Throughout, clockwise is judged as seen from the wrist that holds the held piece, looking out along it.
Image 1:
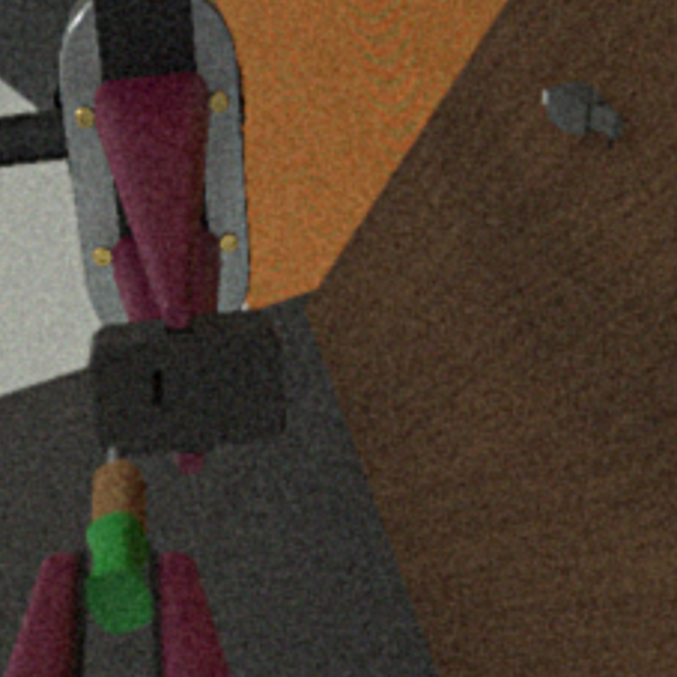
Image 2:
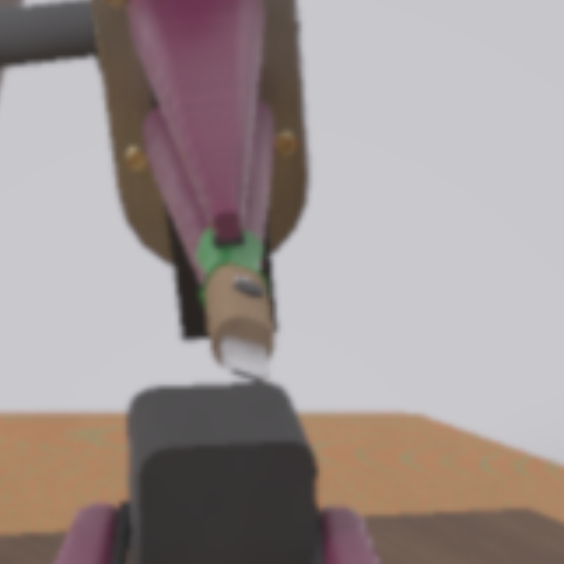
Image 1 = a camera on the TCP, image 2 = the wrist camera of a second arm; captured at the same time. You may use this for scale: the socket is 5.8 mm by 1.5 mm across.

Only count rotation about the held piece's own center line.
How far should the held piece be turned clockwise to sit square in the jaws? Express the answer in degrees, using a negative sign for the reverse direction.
+25.3
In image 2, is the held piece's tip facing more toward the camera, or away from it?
toward
